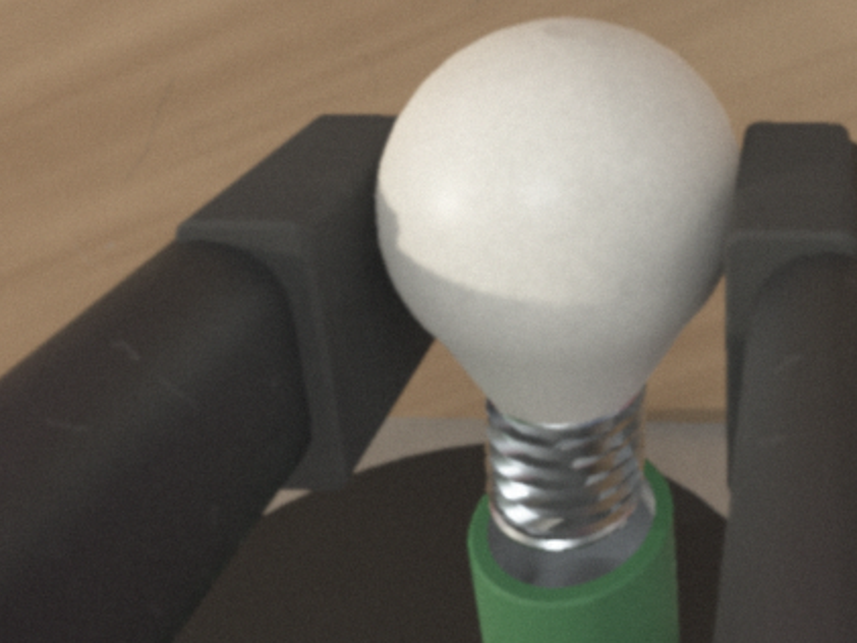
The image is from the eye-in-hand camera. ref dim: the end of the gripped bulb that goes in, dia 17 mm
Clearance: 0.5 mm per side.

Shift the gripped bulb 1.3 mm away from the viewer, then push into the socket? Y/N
No. That move goes the wrong way. Tilt the gripped bulb's rear end 4.5 degrees to the left, pivoting on its leading end. Shift the gripped bulb 1.3 mm toward the viewer. Then slide it straight in.

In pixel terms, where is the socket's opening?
(572, 514)

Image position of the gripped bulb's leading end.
(566, 493)

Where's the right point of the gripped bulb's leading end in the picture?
(636, 482)

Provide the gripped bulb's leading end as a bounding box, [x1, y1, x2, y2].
[494, 442, 636, 551]

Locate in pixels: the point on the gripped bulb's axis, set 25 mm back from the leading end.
(567, 302)

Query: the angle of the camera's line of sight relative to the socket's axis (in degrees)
43.1

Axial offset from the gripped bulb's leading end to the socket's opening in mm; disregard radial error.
1.9 mm

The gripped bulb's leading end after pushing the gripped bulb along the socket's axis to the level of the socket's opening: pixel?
(568, 506)

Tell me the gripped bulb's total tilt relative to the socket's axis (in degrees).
4.6
